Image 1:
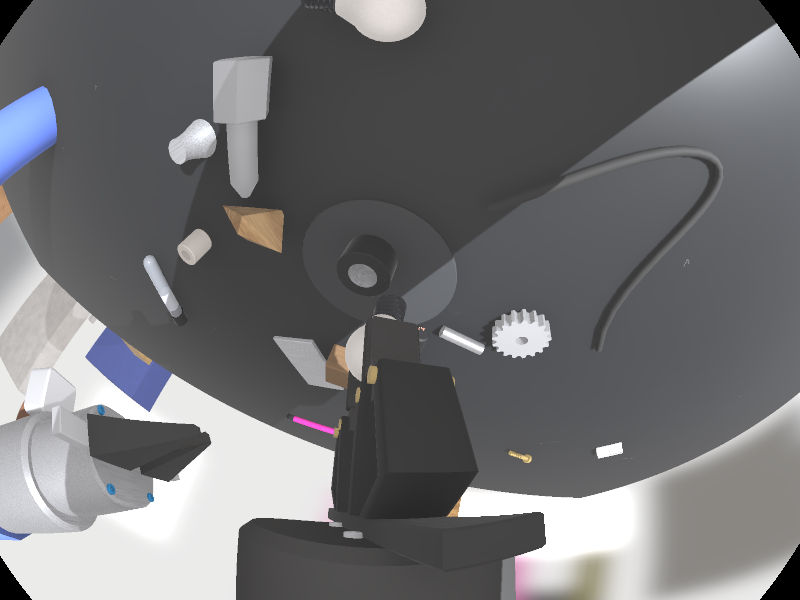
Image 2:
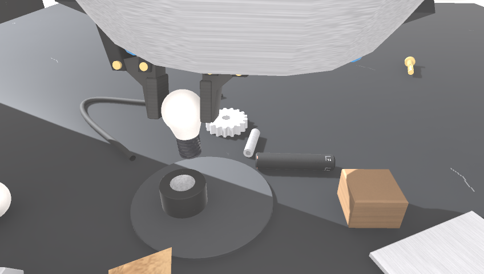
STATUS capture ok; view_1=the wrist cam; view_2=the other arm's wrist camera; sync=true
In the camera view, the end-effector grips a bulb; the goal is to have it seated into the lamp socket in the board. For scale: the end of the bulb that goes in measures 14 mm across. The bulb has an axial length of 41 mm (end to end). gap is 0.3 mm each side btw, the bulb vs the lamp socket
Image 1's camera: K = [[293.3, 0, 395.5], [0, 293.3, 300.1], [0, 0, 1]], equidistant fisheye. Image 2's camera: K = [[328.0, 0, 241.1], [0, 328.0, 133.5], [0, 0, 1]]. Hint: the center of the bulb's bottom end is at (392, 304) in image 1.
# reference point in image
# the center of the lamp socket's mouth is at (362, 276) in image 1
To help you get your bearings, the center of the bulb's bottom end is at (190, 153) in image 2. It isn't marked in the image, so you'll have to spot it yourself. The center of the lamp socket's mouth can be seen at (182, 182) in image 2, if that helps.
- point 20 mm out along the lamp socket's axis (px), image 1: (348, 306)
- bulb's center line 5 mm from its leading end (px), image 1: (389, 311)
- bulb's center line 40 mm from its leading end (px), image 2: (179, 93)
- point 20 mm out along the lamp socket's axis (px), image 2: (178, 154)
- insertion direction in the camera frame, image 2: [0.00, 0.85, 0.53]
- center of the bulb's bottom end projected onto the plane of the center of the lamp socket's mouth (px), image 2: (191, 164)
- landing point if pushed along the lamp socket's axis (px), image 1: (396, 291)

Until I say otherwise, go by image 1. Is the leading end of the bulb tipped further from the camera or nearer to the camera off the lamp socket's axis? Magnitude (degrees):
further, 4°

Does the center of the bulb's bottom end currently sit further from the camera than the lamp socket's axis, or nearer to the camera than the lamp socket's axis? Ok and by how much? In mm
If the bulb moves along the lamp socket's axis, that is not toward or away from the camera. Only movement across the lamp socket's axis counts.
further, 0.8 mm

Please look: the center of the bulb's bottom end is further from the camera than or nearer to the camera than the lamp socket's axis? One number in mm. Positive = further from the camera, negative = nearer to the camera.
0.8

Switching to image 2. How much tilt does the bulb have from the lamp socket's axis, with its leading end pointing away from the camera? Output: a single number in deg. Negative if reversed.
-1
